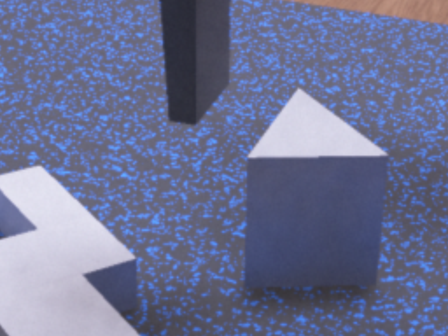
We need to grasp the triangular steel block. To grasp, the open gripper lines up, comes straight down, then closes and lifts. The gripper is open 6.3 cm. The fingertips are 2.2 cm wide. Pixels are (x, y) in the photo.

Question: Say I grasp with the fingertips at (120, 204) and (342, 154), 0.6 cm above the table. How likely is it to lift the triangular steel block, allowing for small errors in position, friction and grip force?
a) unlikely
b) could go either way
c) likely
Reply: b
